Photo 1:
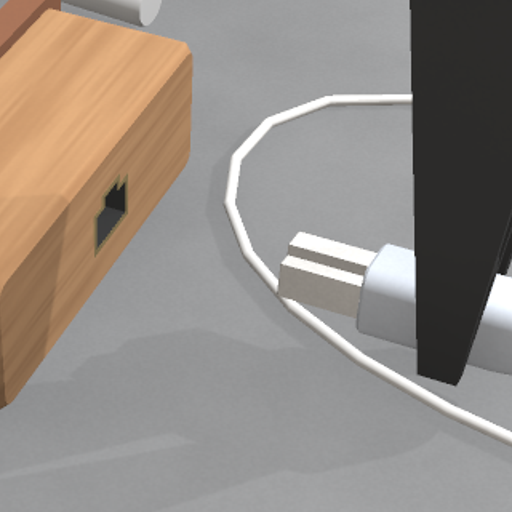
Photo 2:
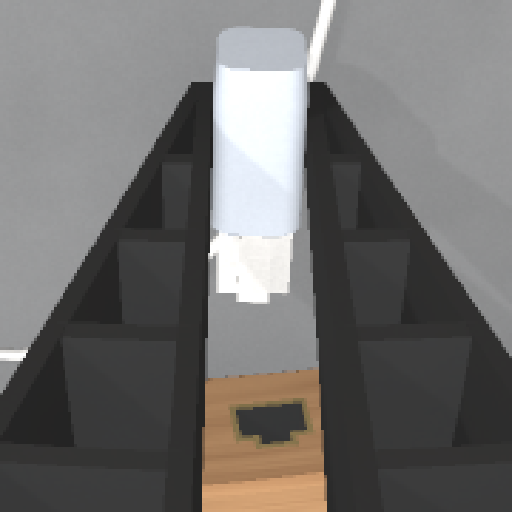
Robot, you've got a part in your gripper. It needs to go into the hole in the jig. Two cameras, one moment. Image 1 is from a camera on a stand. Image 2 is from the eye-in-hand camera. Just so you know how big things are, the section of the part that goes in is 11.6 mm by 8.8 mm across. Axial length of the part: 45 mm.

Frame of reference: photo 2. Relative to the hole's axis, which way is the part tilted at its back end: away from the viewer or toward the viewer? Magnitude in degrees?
1° toward
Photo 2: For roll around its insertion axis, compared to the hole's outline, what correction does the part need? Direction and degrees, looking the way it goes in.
Counterclockwise 8°
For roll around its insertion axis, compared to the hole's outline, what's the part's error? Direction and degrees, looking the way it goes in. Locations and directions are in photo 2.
Clockwise 8°
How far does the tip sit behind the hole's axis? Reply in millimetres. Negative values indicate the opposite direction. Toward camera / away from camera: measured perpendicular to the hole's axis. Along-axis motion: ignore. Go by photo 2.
1.9
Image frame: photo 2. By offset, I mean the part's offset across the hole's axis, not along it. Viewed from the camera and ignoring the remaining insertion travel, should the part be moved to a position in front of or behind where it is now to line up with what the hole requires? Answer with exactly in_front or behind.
in_front
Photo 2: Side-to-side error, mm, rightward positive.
-3.9 mm
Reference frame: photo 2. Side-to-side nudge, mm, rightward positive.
3.9 mm
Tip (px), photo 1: (290, 264)
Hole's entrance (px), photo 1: (111, 215)
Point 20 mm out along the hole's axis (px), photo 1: (214, 244)
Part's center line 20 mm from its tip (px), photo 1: (397, 294)
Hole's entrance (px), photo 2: (271, 419)
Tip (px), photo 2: (252, 281)
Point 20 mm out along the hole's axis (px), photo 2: (274, 344)
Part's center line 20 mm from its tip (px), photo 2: (256, 187)
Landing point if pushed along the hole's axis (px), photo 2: (250, 411)
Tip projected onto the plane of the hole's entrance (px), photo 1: (119, 215)
